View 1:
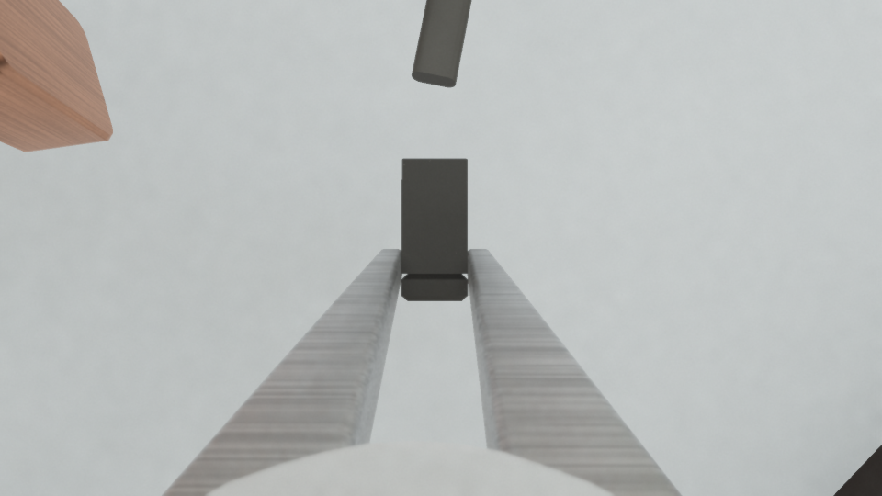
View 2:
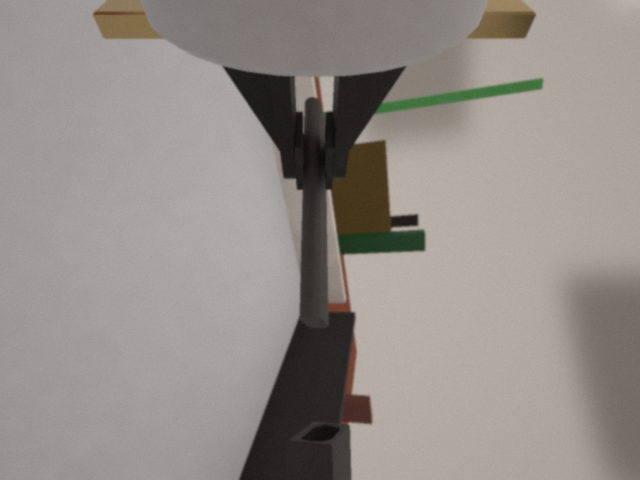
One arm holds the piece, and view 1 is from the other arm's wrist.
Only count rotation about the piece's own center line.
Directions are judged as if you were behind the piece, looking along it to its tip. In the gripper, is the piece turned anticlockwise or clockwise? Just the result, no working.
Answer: clockwise
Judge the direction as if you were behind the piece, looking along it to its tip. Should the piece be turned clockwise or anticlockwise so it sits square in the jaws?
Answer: anticlockwise
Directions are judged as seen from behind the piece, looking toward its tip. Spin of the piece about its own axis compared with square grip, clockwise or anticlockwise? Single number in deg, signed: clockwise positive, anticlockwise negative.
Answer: 15
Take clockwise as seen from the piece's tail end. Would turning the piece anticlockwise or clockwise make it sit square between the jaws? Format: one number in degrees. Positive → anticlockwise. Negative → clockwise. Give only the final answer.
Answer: 15
